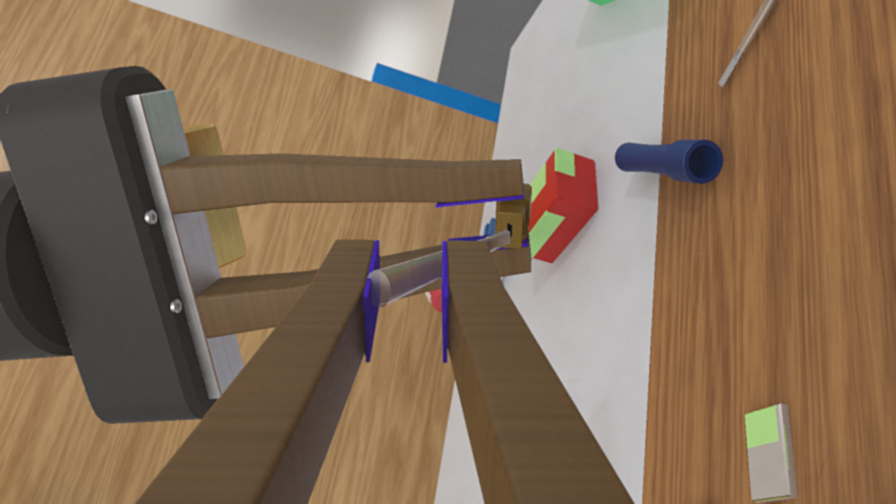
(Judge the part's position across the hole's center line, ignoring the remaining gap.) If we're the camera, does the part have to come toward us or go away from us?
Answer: away from us

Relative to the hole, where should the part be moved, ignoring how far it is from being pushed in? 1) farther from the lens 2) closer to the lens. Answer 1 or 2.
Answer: 1

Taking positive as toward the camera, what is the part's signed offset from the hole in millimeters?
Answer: +2 mm

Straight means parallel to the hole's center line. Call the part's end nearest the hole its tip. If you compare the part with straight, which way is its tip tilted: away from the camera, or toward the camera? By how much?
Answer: Away from the camera, 5 degrees

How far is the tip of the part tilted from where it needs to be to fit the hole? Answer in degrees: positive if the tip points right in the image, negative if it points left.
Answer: +19°

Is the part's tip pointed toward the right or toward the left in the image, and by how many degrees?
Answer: Toward the right, 19°

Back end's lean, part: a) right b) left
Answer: b
